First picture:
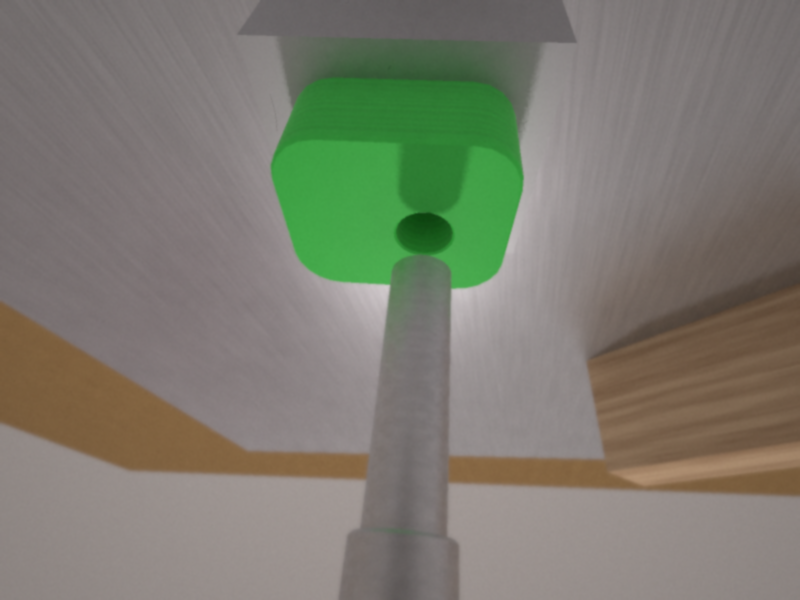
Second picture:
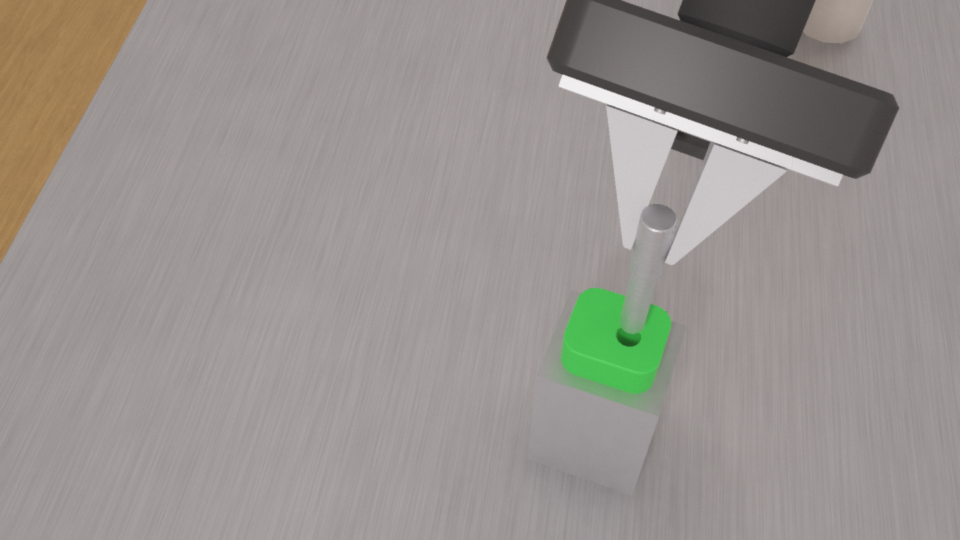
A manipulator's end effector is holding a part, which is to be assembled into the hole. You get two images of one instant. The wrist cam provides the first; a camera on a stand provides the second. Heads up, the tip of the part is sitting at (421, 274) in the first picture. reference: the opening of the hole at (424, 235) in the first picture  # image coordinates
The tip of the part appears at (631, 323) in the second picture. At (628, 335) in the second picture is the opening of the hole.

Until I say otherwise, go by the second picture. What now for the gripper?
It's lined up and straight, so slide it straight in.
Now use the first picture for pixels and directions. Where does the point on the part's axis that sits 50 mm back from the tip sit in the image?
(400, 578)
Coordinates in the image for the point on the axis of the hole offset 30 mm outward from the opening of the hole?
(415, 362)
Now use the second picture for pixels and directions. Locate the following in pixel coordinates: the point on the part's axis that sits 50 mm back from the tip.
(647, 261)
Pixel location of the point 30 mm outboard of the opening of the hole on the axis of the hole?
(637, 300)
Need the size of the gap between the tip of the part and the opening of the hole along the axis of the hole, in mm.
10.9 mm
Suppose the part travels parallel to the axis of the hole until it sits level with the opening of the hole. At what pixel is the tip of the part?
(628, 335)
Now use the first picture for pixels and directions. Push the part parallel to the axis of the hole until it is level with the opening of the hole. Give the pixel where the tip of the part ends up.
(424, 234)
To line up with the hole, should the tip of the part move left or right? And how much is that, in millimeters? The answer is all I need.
0.0 mm
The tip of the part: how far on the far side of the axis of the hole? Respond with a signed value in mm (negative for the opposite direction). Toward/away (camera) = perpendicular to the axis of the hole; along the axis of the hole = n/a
-0.1
